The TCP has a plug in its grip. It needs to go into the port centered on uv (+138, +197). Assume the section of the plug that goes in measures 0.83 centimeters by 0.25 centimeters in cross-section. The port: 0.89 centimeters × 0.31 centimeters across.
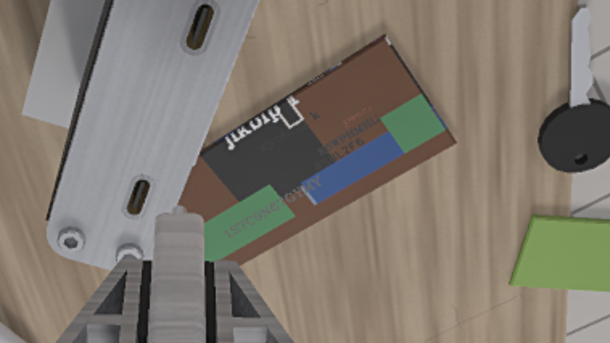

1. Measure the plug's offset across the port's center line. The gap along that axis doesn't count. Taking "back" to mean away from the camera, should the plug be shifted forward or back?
back
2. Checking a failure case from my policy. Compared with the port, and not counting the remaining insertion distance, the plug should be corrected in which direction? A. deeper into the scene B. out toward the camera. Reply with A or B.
A
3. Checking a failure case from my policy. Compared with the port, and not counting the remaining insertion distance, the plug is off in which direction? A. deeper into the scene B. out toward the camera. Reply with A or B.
B
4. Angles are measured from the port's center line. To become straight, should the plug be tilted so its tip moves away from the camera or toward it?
It should be tilted so its tip moves toward the camera.
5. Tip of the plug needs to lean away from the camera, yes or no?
No
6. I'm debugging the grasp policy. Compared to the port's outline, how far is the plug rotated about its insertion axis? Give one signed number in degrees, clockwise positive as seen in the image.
-17°
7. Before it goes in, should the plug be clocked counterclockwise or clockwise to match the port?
clockwise
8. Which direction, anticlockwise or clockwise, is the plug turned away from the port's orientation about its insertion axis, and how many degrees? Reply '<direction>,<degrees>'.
anticlockwise,17
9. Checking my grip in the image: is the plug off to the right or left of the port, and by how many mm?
Right, 8 mm
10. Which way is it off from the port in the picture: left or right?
Right
